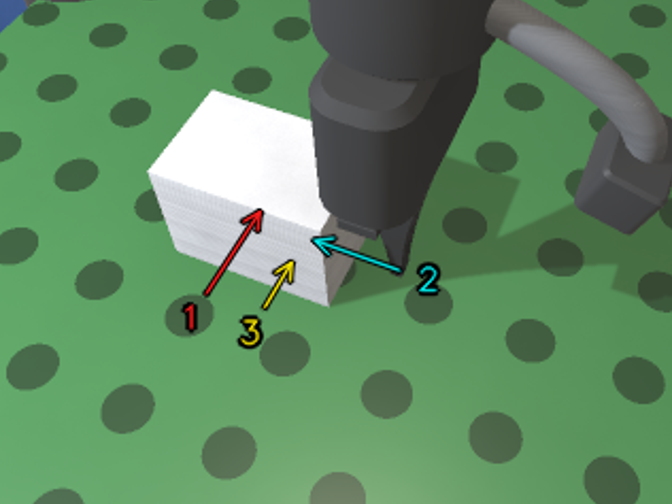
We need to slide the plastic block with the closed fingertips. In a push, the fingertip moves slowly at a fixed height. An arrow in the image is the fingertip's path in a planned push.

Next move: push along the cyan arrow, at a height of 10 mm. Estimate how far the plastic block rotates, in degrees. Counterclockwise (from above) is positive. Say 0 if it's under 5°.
0
